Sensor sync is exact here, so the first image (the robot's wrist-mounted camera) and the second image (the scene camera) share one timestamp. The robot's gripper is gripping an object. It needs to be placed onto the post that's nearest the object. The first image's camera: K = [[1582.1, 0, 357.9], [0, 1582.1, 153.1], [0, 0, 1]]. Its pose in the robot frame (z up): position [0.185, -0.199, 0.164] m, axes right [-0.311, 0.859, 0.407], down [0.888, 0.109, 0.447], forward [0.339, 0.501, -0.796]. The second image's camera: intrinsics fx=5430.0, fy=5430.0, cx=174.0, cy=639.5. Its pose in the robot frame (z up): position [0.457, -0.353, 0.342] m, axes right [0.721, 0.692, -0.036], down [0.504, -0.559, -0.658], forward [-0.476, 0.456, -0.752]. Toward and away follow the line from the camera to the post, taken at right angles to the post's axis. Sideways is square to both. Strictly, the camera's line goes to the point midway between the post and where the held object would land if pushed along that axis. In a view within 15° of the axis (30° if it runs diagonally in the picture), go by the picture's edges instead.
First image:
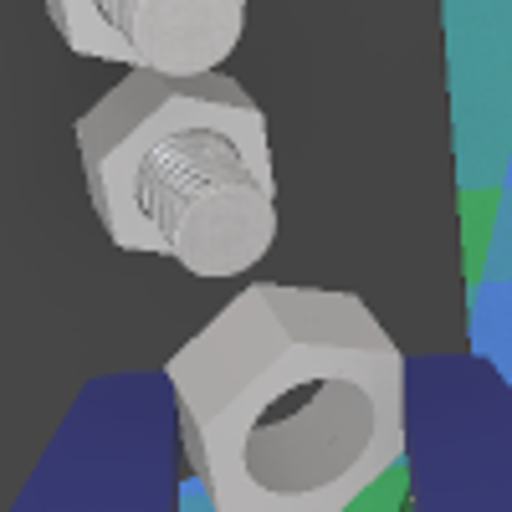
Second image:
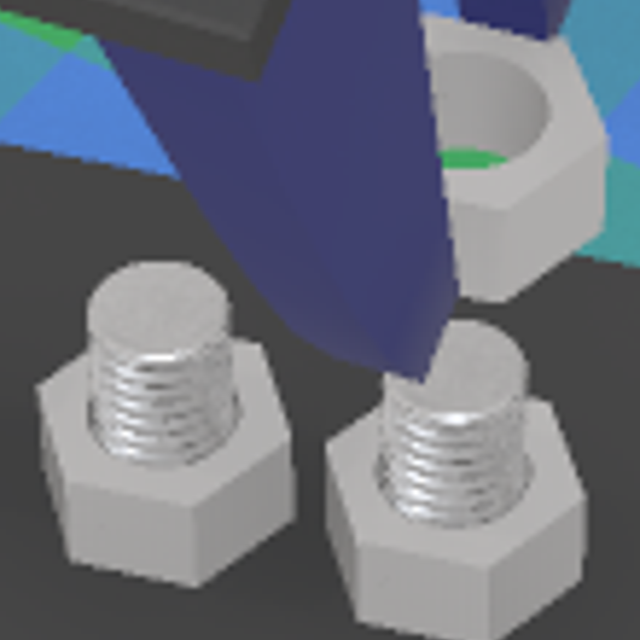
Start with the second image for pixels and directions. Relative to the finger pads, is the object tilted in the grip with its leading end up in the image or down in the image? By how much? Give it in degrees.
Down, 20°
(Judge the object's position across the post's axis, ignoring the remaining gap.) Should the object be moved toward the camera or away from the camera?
away from the camera
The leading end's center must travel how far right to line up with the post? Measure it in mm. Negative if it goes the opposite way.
-0.5
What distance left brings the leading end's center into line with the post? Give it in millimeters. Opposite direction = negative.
0.5
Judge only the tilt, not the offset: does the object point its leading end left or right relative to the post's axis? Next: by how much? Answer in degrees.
Left, 1°
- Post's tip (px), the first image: [226, 232]
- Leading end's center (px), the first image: [269, 372]
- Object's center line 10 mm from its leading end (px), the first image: [309, 435]
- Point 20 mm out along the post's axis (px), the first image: [297, 333]
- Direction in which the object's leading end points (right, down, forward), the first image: [-0.41, -0.46, 0.79]
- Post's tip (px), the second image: [454, 366]
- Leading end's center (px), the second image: [461, 206]
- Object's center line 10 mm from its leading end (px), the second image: [464, 112]
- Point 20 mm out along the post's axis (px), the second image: [454, 187]
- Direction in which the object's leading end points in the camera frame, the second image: [0.02, 0.65, 0.76]
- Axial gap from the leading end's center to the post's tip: 22.1 mm
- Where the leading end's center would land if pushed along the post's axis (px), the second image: [461, 405]
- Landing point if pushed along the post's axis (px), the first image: [194, 256]
